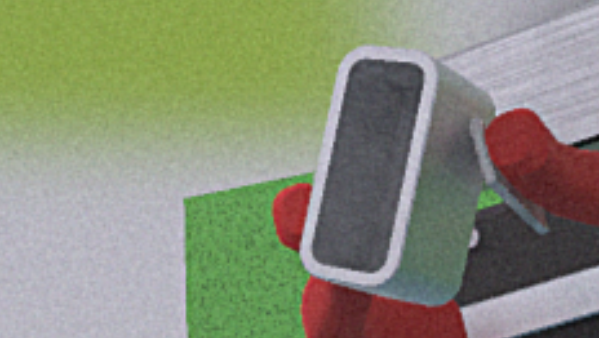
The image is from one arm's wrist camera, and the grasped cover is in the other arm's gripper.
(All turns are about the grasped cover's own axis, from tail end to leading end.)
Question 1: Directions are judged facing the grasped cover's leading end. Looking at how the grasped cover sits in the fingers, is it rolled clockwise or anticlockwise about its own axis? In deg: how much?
28.0° clockwise
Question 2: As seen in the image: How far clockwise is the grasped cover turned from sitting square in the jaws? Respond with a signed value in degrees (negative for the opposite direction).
+28.0
